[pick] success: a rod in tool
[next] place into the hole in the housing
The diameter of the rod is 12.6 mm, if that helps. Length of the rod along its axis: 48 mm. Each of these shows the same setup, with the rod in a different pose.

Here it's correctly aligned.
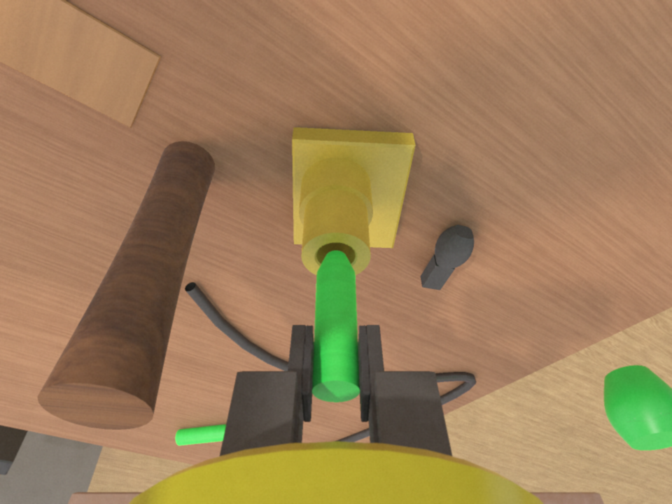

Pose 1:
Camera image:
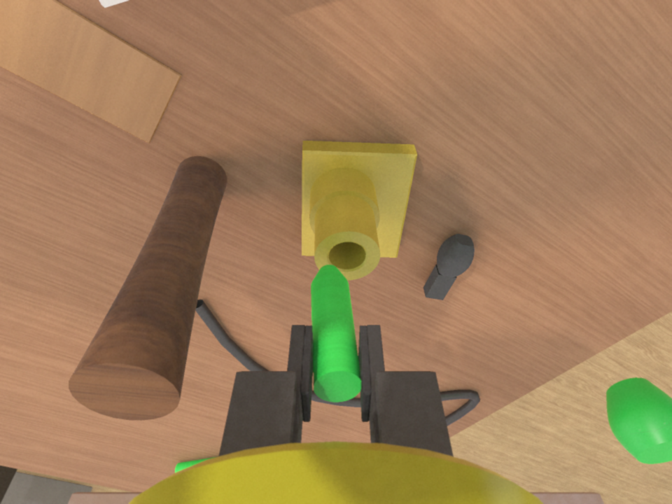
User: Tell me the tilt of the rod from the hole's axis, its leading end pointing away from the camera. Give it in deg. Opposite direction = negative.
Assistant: 6

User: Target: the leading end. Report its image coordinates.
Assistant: x=328, y=272

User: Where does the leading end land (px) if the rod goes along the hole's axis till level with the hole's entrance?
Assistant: x=328, y=260

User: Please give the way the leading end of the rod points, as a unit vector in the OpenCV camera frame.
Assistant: [-0.06, -0.58, 0.81]

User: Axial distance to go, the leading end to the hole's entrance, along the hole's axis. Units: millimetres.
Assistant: 5.9 mm

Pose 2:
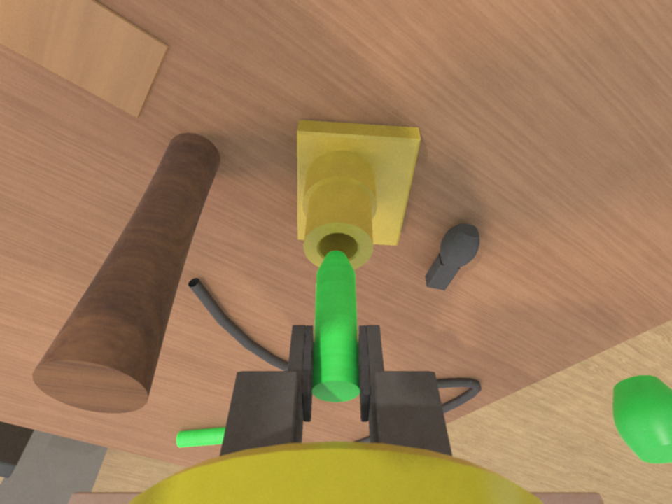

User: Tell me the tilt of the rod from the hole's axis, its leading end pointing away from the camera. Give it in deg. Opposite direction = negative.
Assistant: -1

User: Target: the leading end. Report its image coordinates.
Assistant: x=335, y=257

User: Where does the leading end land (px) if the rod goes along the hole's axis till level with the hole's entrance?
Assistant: x=336, y=254

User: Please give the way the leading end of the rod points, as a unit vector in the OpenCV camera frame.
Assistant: [0.00, -0.73, 0.68]

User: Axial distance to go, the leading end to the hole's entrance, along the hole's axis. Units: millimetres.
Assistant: 1.3 mm

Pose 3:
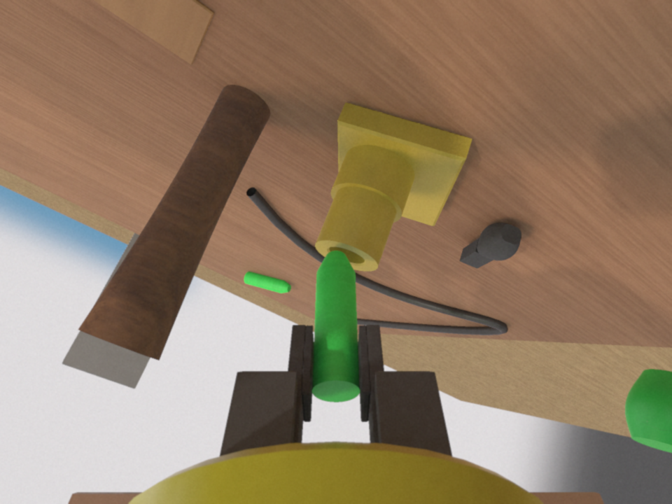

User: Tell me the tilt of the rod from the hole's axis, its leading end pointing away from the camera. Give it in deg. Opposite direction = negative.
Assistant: 26

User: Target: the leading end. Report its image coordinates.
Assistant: x=335, y=257

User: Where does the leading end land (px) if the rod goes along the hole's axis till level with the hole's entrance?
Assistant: x=339, y=248

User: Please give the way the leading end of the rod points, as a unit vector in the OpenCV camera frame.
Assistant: [0.00, -0.73, 0.68]

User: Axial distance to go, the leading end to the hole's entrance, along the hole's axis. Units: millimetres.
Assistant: 3.5 mm

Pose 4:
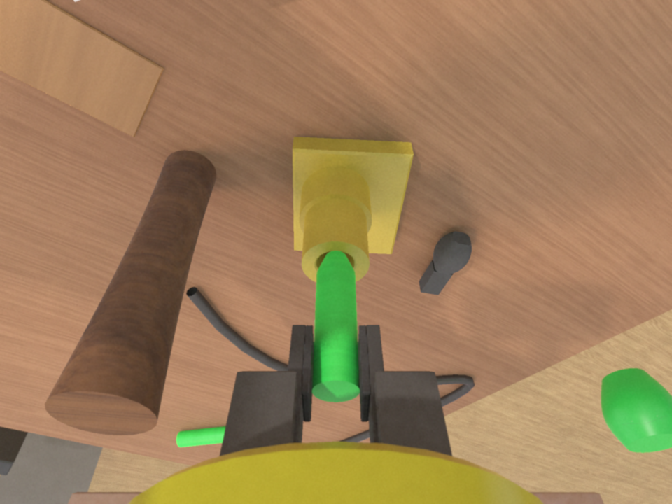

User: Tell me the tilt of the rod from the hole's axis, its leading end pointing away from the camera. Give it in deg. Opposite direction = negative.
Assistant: 0

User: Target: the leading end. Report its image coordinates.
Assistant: x=335, y=257

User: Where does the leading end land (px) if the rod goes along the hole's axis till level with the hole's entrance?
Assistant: x=335, y=257

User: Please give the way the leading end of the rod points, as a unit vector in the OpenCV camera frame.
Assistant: [0.00, -0.73, 0.68]

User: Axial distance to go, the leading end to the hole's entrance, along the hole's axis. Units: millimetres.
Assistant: 0.1 mm

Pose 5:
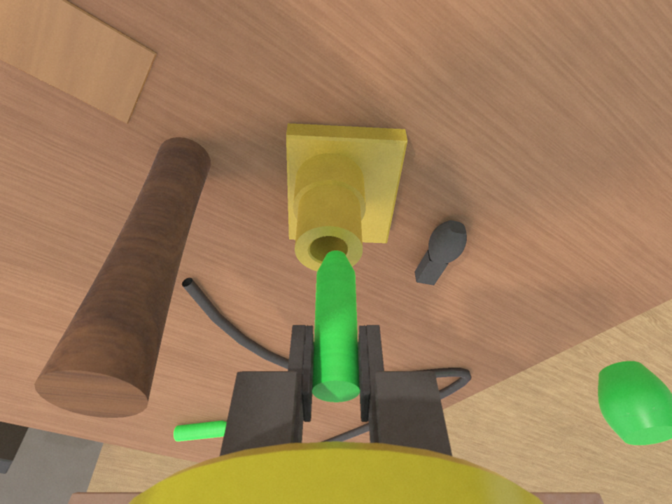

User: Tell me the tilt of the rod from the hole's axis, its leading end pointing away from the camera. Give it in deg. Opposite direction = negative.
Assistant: 0

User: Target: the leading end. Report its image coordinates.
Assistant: x=335, y=257

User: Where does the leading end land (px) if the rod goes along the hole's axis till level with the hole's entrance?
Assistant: x=335, y=249

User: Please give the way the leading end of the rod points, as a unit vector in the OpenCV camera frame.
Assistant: [0.00, -0.73, 0.68]

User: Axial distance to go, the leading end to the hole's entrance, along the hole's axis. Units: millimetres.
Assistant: 3.6 mm

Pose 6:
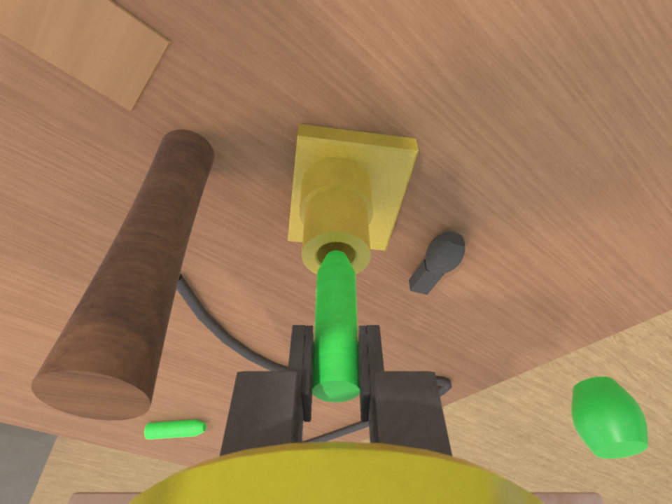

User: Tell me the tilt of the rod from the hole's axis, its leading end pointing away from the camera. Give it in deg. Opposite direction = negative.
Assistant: 0

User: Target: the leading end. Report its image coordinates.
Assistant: x=336, y=257

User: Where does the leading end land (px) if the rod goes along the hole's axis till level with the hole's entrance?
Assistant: x=336, y=256

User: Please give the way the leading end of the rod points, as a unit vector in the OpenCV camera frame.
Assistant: [0.00, -0.73, 0.68]

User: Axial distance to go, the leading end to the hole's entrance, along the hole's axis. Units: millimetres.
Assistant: 0.6 mm

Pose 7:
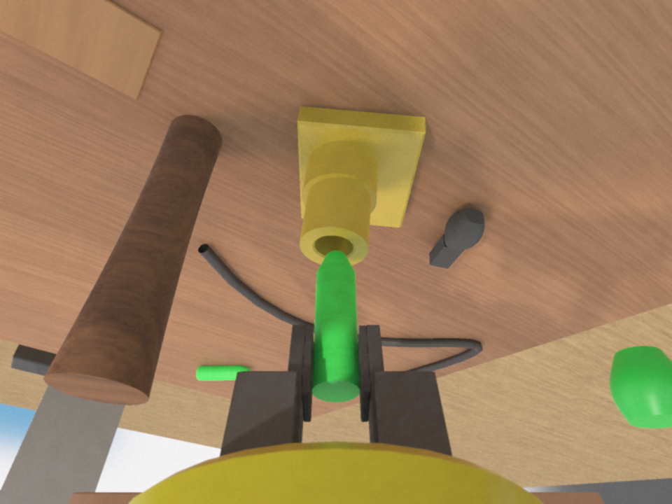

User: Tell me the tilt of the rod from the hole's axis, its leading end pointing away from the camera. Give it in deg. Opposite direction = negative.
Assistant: 9

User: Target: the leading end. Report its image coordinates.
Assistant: x=335, y=257

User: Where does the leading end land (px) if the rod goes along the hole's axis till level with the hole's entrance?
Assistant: x=336, y=250

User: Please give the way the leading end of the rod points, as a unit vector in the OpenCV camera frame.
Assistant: [0.00, -0.73, 0.68]

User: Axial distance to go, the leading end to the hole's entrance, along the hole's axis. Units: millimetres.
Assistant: 2.8 mm
